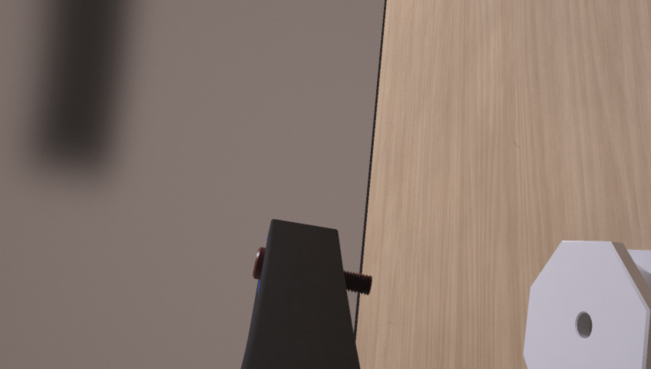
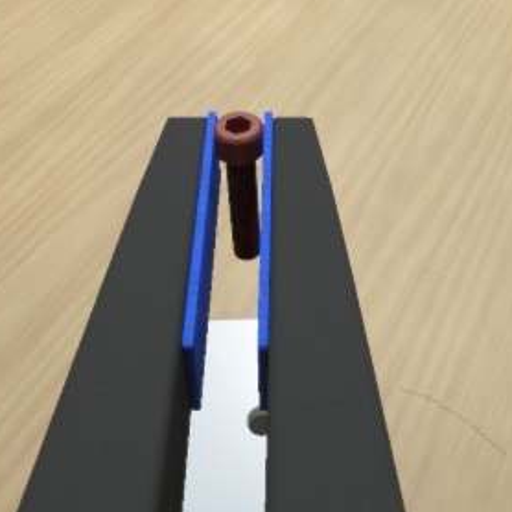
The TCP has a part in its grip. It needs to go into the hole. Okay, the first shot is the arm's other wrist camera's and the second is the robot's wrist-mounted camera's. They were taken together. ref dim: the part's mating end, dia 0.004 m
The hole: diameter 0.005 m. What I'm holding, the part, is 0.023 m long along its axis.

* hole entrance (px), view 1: x=583, y=325
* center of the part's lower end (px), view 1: x=370, y=285
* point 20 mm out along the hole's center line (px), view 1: x=487, y=311
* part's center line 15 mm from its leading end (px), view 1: x=294, y=270
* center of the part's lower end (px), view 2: x=247, y=250
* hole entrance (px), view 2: x=261, y=420
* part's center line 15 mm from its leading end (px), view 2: x=241, y=170
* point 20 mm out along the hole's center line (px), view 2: x=255, y=356
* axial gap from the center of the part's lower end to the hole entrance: 43 mm
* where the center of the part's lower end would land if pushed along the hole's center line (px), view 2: x=262, y=408
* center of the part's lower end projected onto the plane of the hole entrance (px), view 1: x=579, y=316
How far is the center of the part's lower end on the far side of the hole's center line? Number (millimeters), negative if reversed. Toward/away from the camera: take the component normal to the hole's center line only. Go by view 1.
1
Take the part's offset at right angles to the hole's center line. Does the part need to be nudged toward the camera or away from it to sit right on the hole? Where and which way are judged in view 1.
Toward it
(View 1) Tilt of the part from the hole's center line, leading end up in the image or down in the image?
down
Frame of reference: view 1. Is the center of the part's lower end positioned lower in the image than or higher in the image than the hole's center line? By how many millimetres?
2 mm higher
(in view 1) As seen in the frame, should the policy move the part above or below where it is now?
Below
